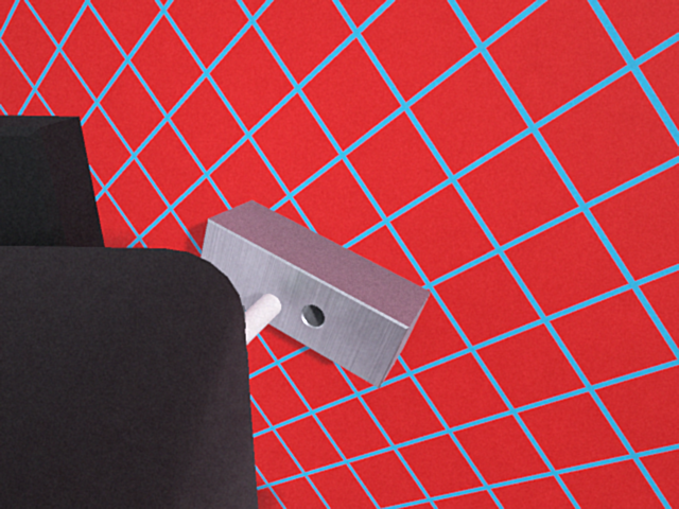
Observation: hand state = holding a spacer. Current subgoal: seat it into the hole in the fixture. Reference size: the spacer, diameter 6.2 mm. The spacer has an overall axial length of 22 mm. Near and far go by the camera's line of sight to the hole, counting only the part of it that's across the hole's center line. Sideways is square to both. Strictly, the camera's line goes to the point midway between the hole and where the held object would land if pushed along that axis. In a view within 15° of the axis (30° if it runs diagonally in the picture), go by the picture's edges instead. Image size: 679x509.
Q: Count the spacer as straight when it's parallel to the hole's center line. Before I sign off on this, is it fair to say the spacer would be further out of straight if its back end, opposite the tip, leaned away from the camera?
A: Yes
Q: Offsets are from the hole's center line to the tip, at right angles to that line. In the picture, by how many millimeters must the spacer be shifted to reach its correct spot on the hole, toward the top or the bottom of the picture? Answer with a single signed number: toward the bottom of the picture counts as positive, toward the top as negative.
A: +10.1 mm
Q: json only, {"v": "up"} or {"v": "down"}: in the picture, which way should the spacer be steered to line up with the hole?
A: {"v": "down"}
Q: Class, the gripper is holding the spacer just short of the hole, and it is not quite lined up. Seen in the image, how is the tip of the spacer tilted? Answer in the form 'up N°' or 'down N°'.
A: up 4°
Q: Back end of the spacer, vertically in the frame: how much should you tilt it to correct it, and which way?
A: 4°, up
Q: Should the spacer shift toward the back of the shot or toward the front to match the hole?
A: Toward the front
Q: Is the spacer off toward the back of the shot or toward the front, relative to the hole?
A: Toward the back
